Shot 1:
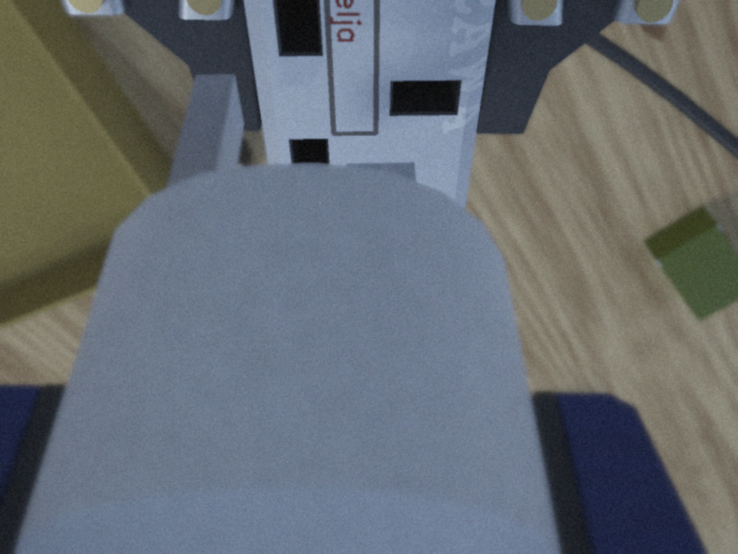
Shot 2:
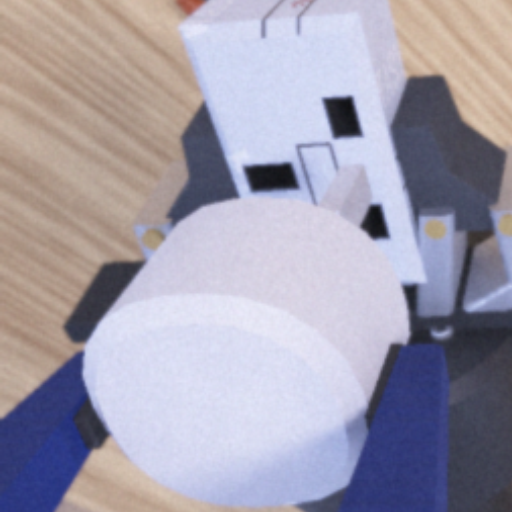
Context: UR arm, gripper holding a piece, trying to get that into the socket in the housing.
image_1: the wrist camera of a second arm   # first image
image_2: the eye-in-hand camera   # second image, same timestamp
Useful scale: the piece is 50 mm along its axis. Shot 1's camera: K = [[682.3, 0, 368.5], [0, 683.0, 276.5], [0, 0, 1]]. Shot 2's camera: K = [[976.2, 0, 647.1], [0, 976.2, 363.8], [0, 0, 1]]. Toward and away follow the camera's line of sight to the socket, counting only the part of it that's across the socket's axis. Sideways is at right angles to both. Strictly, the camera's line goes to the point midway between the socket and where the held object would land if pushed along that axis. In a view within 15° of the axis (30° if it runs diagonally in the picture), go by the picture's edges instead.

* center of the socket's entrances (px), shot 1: (371, 99)
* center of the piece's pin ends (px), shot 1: (317, 174)
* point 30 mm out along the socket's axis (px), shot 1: (376, 256)
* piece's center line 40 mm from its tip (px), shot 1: (300, 502)
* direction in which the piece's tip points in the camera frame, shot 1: [-0.02, -0.76, 0.65]
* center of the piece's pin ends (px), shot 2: (321, 239)
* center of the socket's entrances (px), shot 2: (309, 175)
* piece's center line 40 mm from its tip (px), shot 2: (248, 378)
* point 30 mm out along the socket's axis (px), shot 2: (259, 255)
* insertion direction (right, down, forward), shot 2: [0.00, -0.61, 0.80]
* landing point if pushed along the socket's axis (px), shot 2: (349, 188)
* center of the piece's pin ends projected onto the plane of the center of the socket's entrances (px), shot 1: (322, 78)
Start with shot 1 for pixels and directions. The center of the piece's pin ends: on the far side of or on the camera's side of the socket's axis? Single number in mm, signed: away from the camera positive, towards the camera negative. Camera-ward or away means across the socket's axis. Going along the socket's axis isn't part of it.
-3
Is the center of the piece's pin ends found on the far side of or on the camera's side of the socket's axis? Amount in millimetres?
camera's side, 3 mm
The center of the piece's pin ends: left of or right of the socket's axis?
left
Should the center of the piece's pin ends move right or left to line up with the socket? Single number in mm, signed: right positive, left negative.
7
